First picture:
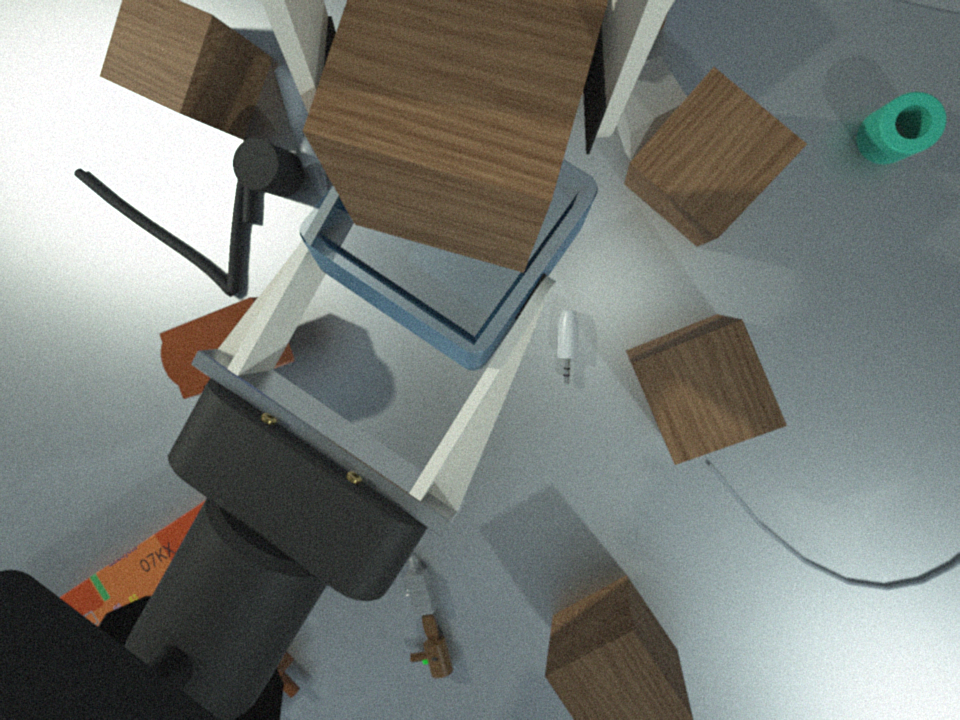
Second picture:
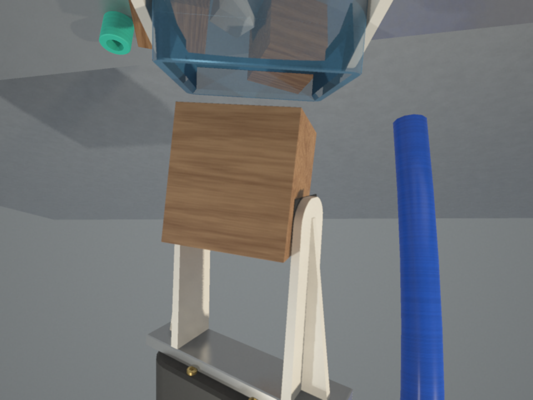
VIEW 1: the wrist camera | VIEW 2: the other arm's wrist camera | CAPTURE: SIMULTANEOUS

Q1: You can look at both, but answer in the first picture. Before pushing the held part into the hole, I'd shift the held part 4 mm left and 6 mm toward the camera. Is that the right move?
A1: Not yet. Swing the held part's back end 7° away from the camera, pivoting on its leading end. Turn it 19° clockwise, as seen from its back end. Then make that move, and slide it straight in.
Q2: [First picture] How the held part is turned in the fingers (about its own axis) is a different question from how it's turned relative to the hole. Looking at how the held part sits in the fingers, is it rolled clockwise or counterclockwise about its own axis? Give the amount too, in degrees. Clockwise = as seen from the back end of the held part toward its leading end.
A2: clockwise, 15°
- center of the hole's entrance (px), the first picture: [450, 207]
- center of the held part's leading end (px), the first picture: [463, 168]
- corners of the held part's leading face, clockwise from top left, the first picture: [405, 67], [568, 113], [523, 272], [355, 224]
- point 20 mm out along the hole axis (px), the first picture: [449, 172]
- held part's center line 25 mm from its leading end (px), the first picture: [463, 124]
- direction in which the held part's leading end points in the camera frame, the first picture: [-0.02, 0.11, 0.99]
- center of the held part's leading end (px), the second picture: [254, 119]
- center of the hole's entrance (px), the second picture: [256, 85]
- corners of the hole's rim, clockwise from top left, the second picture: [169, 63], [344, 75], [311, 99], [196, 93]
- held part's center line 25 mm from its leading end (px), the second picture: [248, 177]
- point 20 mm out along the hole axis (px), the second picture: [253, 136]
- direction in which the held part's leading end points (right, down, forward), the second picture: [0.11, -0.99, -0.03]
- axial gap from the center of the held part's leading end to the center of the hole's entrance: 13 mm
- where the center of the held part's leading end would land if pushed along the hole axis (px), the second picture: [255, 88]
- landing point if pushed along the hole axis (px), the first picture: [463, 190]
